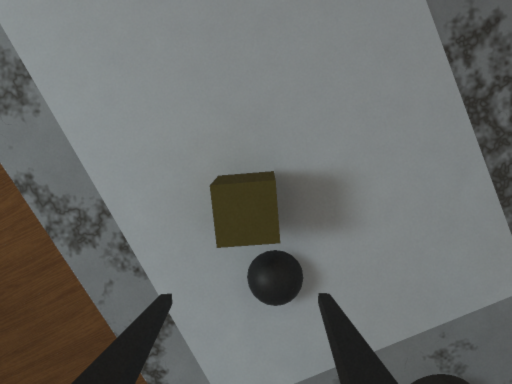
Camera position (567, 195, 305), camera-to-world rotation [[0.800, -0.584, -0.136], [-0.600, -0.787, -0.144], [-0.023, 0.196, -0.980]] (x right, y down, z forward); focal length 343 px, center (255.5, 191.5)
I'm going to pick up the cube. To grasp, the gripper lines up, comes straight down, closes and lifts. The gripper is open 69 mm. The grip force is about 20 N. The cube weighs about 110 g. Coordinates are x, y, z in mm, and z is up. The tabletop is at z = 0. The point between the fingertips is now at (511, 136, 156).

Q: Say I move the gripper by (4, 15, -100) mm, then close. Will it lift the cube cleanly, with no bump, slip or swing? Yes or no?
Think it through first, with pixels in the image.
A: Open fingertips: (198, 214) and (290, 213)
Their height above the table: 56 mm
Way in: clear.
Between the pads: nothing. They close 6 mm short of it.
Answer: No

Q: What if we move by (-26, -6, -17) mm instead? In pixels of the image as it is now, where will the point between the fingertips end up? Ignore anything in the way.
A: (214, 316)

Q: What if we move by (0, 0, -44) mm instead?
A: (248, 261)

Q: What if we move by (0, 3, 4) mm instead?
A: (239, 296)

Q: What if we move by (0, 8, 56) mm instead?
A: (219, 370)

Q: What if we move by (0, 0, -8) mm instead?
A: (245, 289)

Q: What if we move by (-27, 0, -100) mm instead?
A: (224, 251)

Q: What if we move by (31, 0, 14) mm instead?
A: (301, 275)

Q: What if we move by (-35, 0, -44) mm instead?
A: (203, 293)
